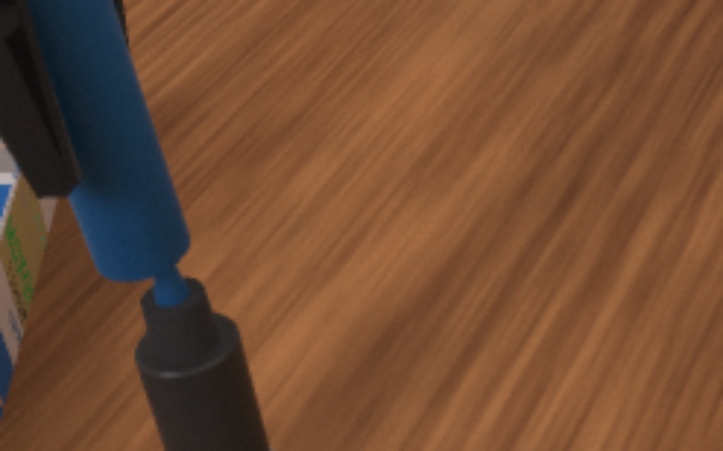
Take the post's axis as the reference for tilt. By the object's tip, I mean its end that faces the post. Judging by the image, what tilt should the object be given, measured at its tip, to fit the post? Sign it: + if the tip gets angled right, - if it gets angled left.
-3°

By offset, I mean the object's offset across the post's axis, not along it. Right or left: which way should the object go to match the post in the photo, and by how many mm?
Right, 2.2 mm

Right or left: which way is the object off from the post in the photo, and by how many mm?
Left, 2.2 mm

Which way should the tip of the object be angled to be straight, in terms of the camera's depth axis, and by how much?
Toward the camera, 5°

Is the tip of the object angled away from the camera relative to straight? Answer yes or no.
yes

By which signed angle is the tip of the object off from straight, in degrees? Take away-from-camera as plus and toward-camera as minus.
+5°
